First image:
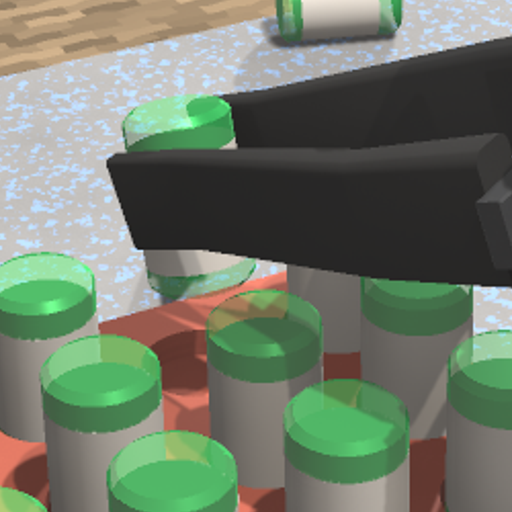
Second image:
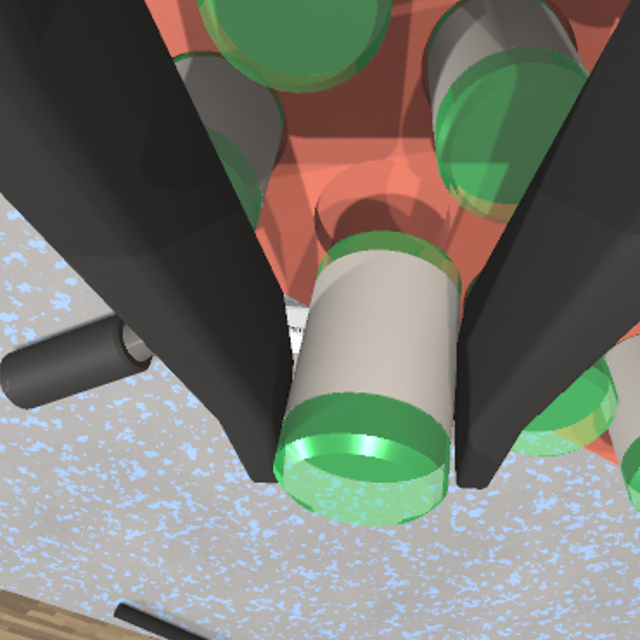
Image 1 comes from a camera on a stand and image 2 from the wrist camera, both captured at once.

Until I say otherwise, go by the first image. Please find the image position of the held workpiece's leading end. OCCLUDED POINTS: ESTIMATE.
(203, 281)

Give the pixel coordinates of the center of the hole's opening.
(198, 362)

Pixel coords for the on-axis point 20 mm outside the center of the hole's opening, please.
(195, 294)

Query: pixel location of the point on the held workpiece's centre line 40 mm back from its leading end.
(177, 127)

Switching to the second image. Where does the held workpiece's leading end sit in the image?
(390, 276)

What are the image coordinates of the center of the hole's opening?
(382, 222)

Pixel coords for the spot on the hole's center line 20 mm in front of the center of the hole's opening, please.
(381, 274)

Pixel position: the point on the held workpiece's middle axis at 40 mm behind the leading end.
(362, 464)

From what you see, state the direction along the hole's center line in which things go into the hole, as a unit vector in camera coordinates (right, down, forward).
[0.01, -0.62, 0.78]

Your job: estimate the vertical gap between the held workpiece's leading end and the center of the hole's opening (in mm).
26.1 mm

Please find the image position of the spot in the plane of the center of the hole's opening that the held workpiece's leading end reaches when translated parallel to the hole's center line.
(390, 206)

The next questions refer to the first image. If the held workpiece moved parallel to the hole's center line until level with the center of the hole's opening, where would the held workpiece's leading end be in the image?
(207, 370)

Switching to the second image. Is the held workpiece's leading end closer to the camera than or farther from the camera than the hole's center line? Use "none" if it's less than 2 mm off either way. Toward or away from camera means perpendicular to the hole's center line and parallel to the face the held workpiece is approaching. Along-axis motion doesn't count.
Closer

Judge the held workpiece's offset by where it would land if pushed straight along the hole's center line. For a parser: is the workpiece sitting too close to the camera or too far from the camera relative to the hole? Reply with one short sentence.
It is too close to the camera.

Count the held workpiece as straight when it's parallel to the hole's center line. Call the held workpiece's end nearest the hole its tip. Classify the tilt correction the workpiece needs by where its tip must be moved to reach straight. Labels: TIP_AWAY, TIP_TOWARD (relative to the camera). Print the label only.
TIP_AWAY

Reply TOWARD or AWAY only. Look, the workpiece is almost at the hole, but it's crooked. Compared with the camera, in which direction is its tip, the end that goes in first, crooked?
TOWARD

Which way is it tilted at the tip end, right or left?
right

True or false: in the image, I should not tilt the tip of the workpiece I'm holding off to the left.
False

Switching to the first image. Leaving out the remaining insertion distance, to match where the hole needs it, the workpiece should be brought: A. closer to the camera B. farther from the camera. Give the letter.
B

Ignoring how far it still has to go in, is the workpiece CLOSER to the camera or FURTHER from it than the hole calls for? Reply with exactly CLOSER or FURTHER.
CLOSER

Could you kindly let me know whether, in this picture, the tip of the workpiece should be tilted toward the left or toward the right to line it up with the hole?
The tip should be tilted toward the left.

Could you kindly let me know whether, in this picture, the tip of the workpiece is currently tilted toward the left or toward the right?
The tip is tilted toward the right.
